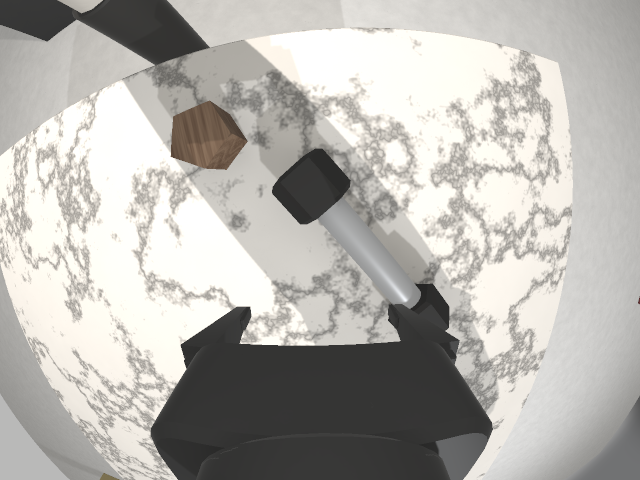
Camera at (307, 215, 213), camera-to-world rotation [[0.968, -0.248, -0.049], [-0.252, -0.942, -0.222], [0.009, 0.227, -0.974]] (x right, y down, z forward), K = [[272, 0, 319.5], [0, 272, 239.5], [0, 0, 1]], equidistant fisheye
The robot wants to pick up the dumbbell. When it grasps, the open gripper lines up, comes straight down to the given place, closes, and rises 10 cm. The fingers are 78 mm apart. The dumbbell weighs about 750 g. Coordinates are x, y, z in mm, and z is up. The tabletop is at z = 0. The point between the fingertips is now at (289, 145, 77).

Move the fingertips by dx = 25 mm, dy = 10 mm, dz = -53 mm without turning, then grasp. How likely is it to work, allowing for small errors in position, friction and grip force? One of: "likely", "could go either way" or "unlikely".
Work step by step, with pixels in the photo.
Open fingertips: (295, 258) and (400, 256)
Their height above the table: 25 mm
Way in: clear.
The fingers overlap it by 8 mm from their tips.
They meet a corner or a slope.
That's too steep for friction to hold.
Answer: unlikely
